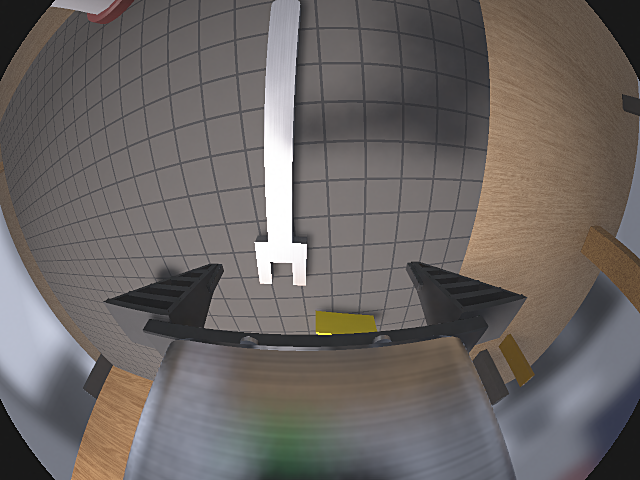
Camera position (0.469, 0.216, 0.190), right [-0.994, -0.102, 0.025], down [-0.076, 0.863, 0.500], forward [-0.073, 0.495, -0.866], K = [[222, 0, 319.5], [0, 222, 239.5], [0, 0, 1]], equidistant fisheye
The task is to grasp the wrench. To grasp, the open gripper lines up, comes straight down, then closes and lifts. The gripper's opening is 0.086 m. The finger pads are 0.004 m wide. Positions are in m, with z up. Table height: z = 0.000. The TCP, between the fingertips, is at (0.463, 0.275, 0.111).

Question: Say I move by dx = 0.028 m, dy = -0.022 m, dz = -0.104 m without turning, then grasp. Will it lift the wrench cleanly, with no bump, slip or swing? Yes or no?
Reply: Yes

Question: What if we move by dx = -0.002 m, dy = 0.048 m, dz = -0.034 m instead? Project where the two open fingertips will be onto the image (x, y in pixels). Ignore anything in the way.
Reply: (251, 292) and (372, 291)

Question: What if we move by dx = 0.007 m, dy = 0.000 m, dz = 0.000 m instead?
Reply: (210, 265) and (393, 264)
